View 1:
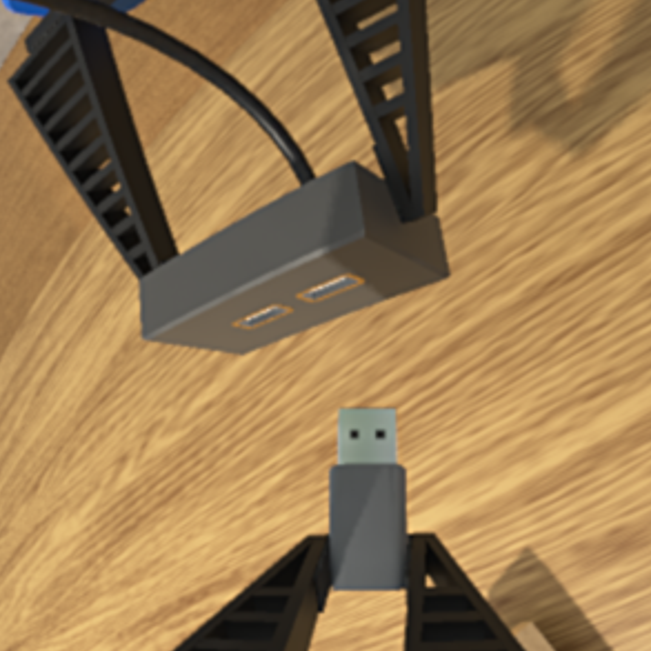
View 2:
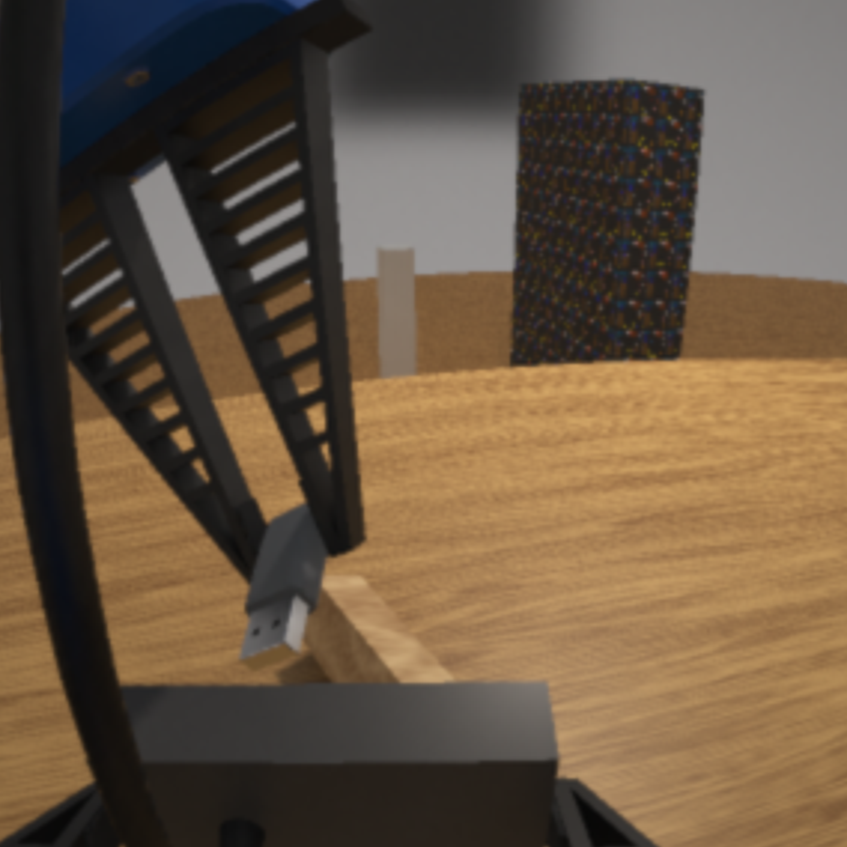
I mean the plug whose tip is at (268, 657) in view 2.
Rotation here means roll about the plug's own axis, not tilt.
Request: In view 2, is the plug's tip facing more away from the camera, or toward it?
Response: Toward
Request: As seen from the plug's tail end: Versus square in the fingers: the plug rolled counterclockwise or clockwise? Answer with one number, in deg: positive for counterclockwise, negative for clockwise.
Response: -5
